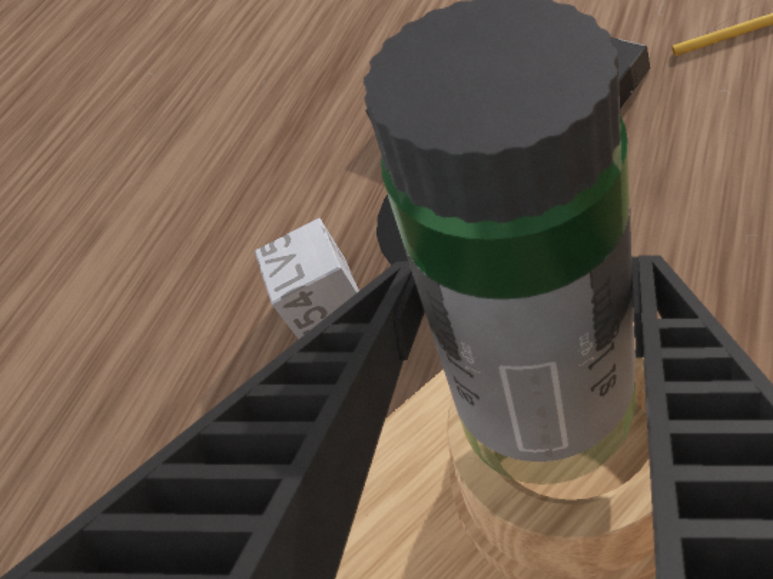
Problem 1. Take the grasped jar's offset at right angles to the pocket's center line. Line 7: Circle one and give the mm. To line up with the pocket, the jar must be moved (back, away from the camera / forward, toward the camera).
Back, away from the camera, 4 mm
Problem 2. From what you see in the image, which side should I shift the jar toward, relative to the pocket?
The right
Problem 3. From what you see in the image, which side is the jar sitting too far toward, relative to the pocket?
The left
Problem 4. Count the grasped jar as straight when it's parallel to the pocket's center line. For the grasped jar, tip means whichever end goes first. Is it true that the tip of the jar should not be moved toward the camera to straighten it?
No
